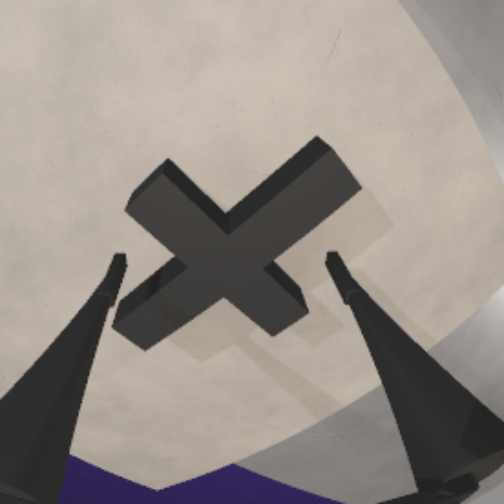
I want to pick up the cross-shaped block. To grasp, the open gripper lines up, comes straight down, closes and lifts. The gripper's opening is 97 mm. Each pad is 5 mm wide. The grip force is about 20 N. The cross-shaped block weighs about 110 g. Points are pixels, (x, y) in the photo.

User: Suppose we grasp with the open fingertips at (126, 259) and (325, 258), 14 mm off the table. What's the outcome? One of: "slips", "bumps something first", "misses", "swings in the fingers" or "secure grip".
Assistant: secure grip
